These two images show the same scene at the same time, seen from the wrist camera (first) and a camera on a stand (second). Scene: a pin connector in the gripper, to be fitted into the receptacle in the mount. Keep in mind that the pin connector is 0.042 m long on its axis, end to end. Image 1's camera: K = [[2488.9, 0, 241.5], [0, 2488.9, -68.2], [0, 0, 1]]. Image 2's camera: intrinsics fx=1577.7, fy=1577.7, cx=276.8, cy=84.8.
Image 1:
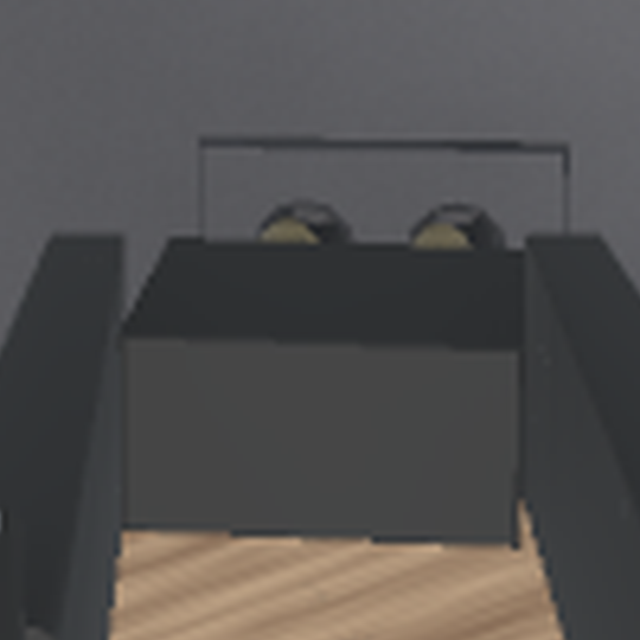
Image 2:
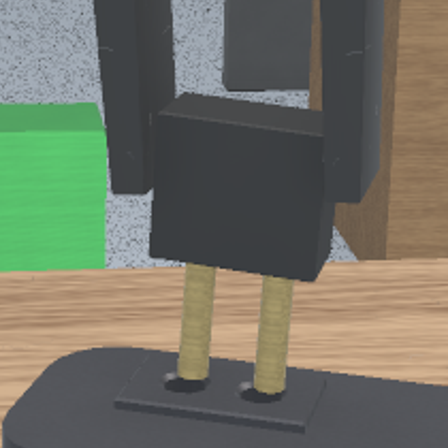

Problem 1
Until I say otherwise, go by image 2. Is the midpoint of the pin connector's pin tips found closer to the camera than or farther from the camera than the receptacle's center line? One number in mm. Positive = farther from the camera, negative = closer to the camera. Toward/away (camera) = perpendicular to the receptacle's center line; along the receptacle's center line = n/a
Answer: -0.7

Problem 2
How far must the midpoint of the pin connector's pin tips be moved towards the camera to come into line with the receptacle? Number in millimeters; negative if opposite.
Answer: -0.7
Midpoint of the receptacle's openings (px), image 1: (381, 251)
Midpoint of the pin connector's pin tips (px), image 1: (364, 251)
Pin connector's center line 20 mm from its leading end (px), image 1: (345, 330)
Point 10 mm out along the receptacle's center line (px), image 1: (379, 288)
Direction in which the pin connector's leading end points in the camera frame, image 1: [0.11, -0.15, 0.98]
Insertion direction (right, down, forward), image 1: [0.07, -0.15, 0.99]
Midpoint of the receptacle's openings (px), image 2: (222, 386)
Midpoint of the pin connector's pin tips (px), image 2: (230, 379)
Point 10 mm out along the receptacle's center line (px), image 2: (224, 325)
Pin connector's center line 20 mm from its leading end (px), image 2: (240, 256)
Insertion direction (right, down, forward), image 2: [-0.04, 0.97, 0.24]
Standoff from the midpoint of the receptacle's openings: 1.5 mm
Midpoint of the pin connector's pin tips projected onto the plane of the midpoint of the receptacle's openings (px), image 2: (230, 388)
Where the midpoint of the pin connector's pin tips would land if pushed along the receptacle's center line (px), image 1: (364, 246)
